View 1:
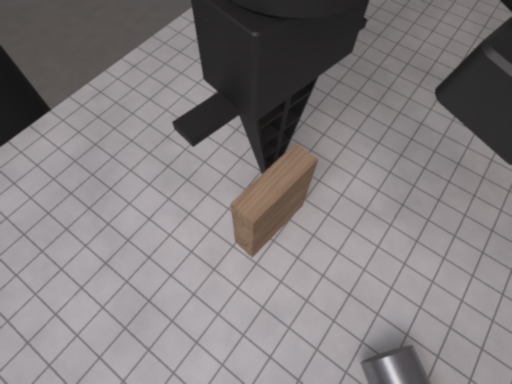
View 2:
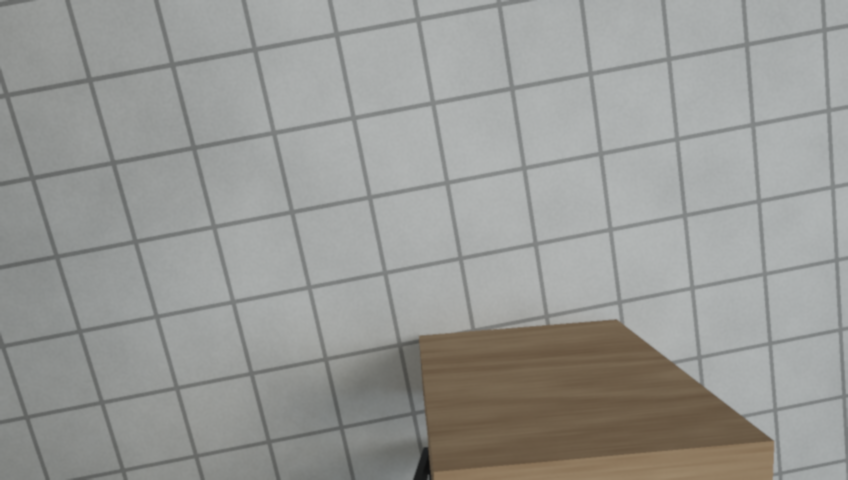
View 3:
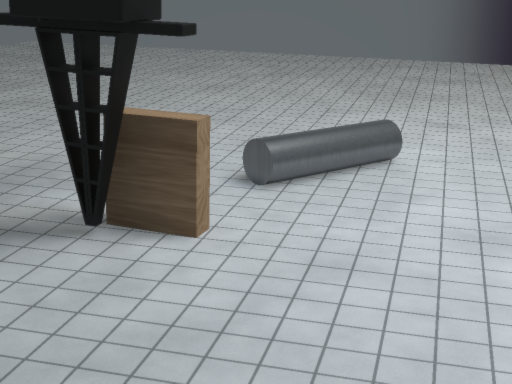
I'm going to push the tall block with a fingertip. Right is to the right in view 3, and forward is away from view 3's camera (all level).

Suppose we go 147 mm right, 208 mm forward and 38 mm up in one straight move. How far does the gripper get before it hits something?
About 12 mm
